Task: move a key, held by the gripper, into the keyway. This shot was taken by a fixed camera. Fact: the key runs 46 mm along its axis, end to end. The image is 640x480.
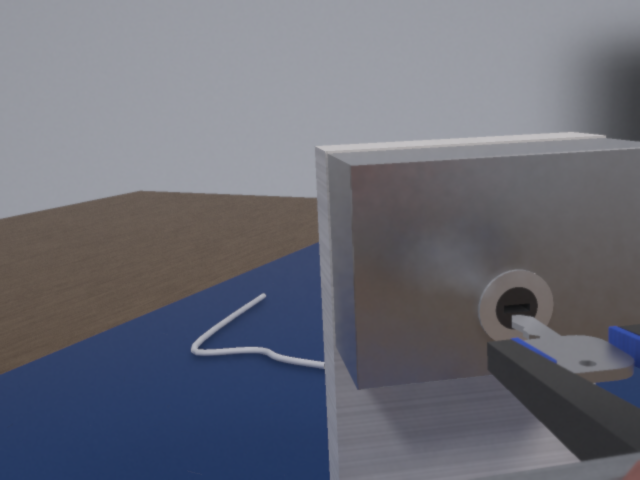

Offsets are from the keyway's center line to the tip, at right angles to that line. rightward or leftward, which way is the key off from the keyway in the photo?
leftward

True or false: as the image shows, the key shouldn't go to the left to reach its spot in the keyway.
True

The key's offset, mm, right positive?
-6.1 mm

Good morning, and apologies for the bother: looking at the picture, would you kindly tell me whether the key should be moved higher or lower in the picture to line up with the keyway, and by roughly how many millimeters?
Lower, by 1.2 mm

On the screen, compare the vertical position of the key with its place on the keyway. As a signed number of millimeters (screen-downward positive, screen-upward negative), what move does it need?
+1.2 mm
